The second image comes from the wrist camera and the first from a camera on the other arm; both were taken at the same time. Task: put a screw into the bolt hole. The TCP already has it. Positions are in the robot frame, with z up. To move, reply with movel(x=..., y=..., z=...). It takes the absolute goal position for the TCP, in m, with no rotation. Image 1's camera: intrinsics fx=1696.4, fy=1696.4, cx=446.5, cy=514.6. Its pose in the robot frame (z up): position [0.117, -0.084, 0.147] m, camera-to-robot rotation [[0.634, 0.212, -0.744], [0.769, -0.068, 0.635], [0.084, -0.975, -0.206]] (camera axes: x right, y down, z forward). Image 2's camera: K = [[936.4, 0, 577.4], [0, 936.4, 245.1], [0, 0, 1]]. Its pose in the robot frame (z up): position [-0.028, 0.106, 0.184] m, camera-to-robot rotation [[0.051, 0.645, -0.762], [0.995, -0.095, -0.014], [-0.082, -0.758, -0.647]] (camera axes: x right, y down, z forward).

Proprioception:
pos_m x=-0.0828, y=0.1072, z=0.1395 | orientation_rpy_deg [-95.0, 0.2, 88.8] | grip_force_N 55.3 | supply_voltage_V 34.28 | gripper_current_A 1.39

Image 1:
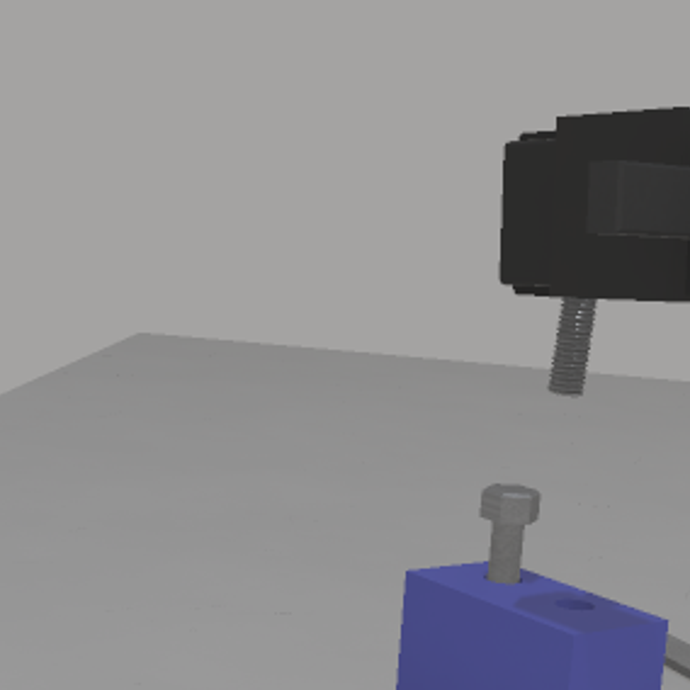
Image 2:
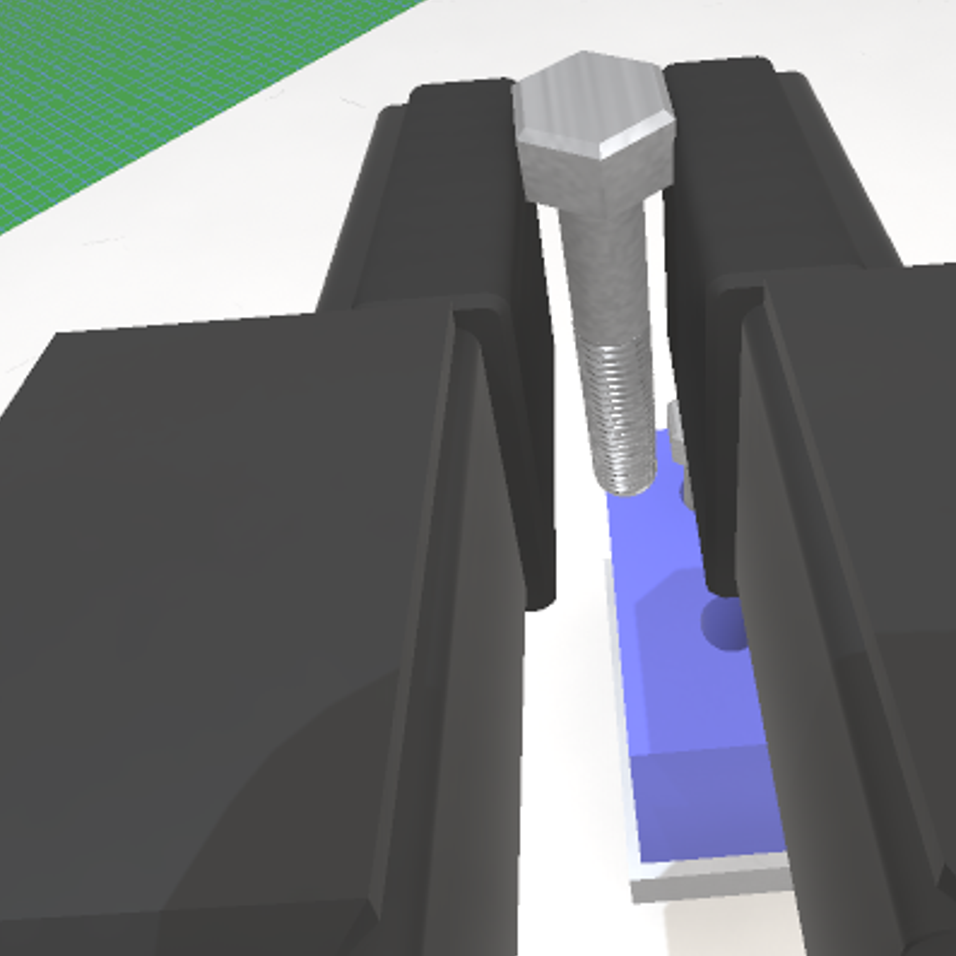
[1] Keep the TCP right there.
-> movel(x=-0.0828, y=0.1072, z=0.1395)
